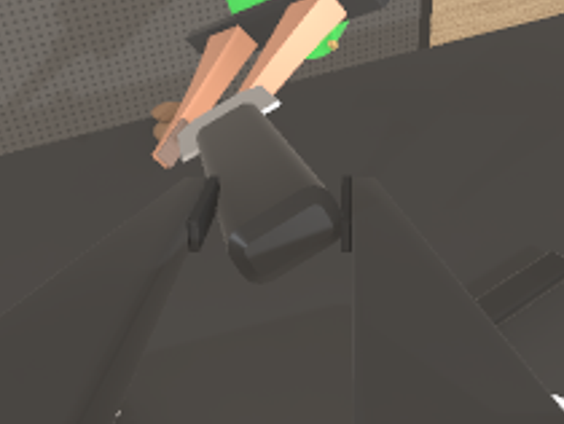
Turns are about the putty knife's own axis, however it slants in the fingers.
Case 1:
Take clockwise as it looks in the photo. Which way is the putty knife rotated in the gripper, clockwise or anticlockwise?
Anticlockwise

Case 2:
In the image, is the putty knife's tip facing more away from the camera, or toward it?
Away
